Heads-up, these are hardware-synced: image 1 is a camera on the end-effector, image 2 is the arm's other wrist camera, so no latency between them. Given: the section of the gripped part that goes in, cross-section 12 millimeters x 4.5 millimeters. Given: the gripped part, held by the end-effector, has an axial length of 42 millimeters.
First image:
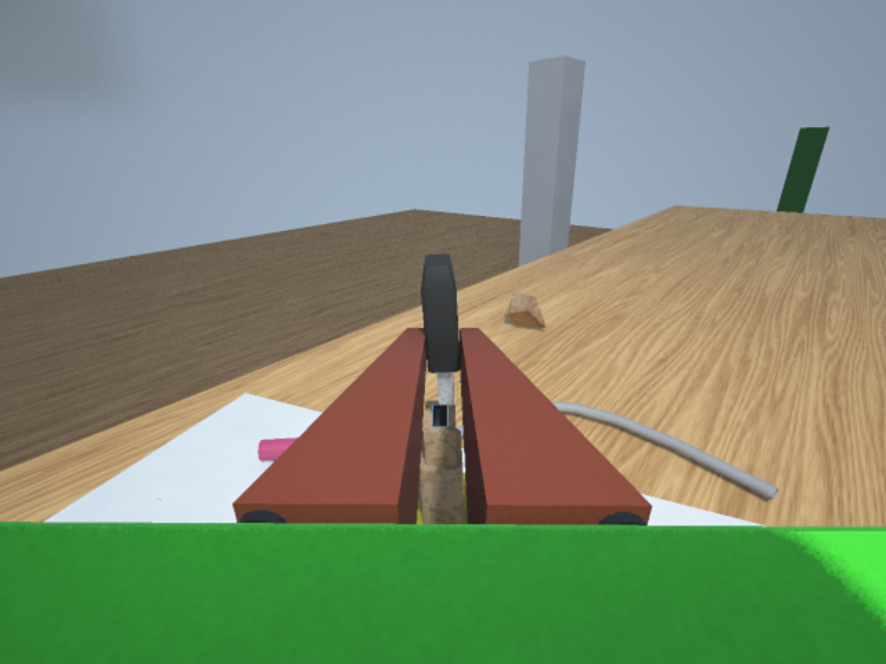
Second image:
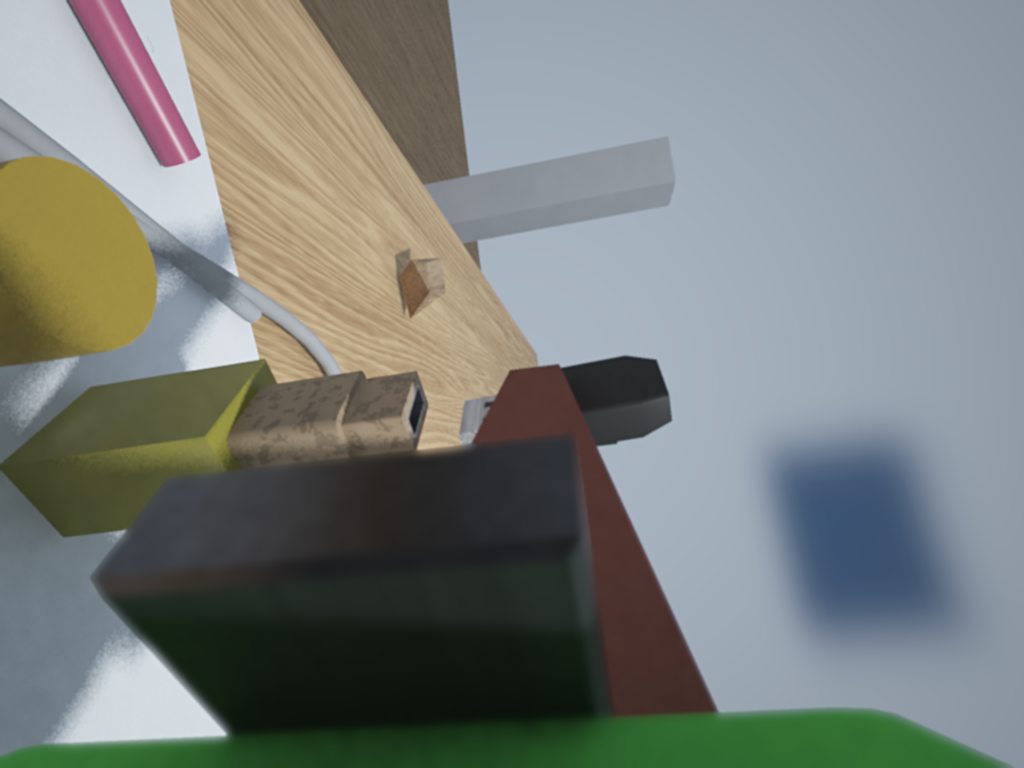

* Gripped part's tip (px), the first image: (446, 394)
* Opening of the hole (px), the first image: (440, 415)
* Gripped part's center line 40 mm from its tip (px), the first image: (437, 265)
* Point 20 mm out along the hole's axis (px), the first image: (438, 360)
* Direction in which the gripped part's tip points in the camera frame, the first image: [0.06, 0.92, 0.39]
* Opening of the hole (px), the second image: (416, 410)
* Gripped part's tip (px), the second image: (464, 425)
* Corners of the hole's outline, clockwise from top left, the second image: (418, 385), (423, 402), (414, 436), (407, 418)
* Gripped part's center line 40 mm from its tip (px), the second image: (656, 390)
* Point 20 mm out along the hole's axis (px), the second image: (506, 397)
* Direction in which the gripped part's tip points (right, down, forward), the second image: [-0.97, 0.18, 0.15]
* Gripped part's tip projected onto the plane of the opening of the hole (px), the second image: (415, 431)
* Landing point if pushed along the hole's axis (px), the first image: (447, 423)
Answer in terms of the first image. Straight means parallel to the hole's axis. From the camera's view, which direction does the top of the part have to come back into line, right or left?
Right
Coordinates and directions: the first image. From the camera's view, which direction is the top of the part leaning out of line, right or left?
Left
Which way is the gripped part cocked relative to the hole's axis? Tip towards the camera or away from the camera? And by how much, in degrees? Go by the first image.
Towards, 1°
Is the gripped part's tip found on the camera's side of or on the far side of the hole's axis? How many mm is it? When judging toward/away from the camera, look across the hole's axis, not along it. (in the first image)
Camera's side, 4.5 mm
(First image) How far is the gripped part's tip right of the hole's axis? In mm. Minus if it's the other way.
2.3
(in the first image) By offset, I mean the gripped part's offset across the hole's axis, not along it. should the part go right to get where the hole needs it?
no
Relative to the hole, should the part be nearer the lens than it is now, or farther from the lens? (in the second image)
Farther
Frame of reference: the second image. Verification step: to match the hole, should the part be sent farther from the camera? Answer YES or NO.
YES
